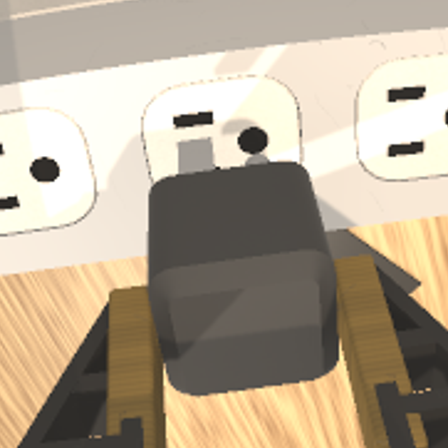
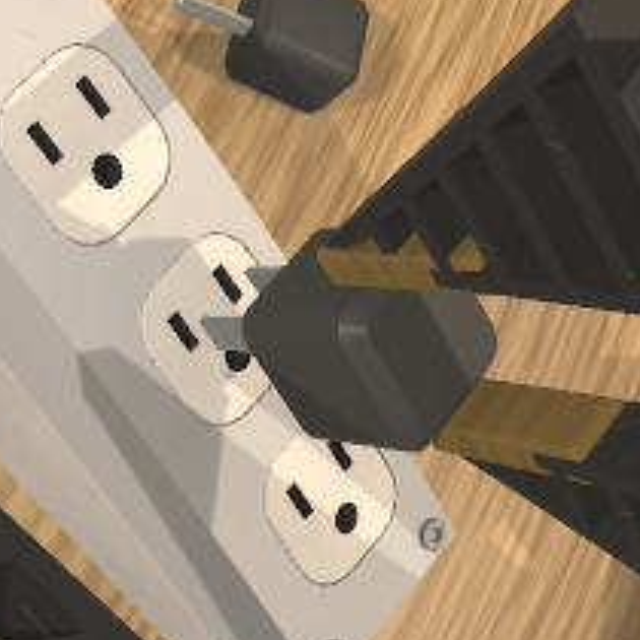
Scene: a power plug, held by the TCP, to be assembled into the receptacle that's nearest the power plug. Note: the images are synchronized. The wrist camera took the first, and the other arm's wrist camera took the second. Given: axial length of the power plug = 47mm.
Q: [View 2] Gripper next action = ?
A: It's lined up and straight, so slide it straight in.
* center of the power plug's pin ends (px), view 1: (226, 167)
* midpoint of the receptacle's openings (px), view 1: (223, 144)
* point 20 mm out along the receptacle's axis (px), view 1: (231, 202)
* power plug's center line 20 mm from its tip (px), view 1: (234, 230)
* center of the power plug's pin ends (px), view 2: (248, 330)
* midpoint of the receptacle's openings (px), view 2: (221, 329)
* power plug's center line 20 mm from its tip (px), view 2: (320, 333)
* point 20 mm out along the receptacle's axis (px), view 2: (289, 332)
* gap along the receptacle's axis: 8.3 mm
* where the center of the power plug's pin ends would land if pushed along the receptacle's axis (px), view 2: (220, 329)
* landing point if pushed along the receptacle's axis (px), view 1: (223, 144)

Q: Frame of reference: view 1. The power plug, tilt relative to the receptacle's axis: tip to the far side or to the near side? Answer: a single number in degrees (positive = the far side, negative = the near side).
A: 0
